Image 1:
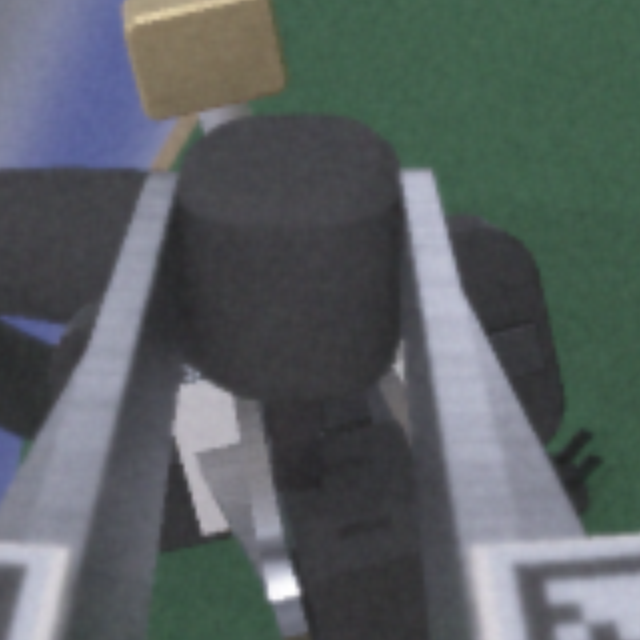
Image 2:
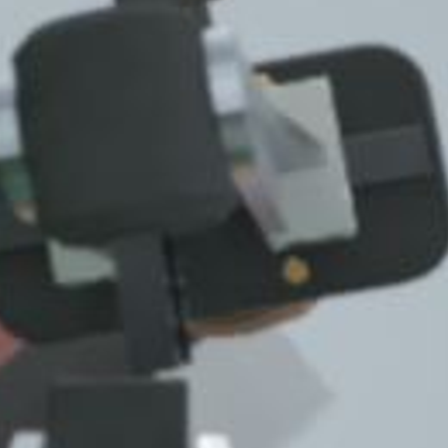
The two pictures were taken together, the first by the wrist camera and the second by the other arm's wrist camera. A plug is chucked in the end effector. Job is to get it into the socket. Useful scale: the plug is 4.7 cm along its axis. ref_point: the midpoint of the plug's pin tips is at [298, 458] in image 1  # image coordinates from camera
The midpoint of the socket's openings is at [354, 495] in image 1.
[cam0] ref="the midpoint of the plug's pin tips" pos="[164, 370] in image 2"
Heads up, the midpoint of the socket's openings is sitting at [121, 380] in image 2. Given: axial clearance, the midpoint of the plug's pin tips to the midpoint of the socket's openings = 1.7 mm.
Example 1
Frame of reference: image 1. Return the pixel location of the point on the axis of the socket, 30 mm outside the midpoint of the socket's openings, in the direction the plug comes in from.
[314, 317]
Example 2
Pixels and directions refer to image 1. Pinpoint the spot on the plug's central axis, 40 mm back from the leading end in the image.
[290, 205]
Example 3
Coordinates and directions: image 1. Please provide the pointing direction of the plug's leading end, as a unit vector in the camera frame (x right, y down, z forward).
[0.01, 0.94, 0.34]
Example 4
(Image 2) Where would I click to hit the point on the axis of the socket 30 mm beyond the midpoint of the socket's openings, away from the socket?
[122, 170]
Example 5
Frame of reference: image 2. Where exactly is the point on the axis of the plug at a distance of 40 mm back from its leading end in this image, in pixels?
[116, 81]
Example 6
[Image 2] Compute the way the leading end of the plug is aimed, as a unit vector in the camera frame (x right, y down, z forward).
[0.16, 0.99, -0.03]
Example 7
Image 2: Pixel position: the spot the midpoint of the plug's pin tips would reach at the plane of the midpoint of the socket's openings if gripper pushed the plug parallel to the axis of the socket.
[164, 383]
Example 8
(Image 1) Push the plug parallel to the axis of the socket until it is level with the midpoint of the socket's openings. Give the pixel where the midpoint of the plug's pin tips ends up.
[301, 467]
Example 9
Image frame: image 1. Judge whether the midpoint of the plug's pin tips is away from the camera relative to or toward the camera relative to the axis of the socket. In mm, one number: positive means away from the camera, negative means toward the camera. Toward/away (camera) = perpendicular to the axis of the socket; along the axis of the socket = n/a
8.0
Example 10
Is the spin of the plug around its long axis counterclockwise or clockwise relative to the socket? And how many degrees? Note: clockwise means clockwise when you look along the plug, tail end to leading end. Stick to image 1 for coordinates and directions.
Clockwise, 10°
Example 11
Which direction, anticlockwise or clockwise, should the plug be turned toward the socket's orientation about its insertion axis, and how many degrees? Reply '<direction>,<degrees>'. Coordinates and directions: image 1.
anticlockwise,10
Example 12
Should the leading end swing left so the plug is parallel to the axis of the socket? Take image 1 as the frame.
No
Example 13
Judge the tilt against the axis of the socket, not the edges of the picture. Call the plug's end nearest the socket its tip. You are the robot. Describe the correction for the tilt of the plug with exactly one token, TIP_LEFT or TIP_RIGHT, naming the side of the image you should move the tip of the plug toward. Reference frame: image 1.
TIP_RIGHT
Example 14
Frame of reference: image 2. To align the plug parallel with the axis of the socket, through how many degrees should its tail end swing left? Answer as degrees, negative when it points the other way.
-9
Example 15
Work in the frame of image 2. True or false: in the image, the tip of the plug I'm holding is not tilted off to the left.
True
